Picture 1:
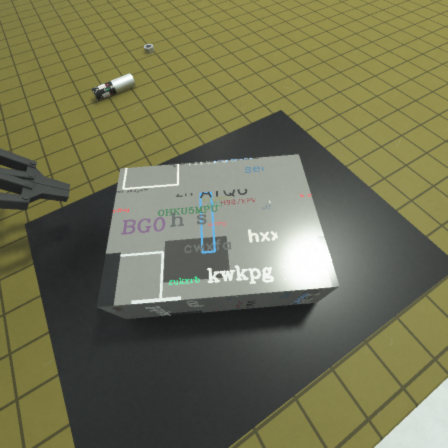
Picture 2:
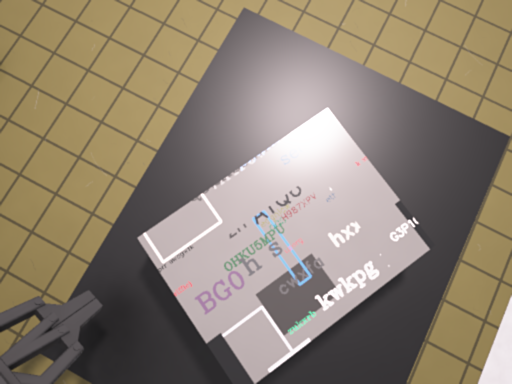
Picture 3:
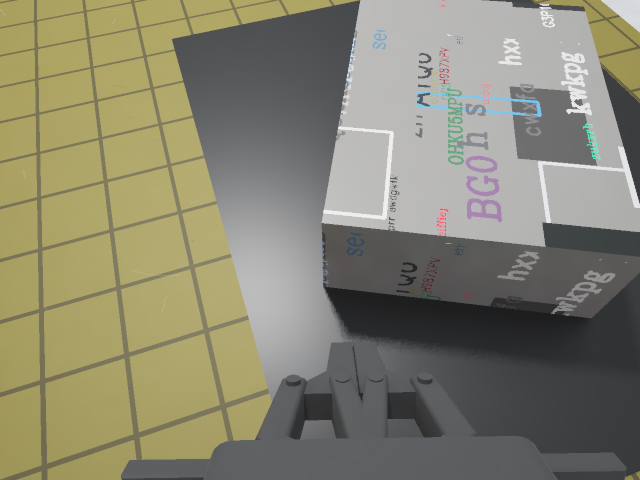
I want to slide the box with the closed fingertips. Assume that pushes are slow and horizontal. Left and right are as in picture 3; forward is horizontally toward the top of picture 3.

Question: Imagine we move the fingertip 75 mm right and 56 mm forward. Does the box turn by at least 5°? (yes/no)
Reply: yes

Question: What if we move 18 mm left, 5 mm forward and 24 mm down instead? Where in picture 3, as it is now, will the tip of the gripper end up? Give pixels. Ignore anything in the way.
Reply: [307, 362]
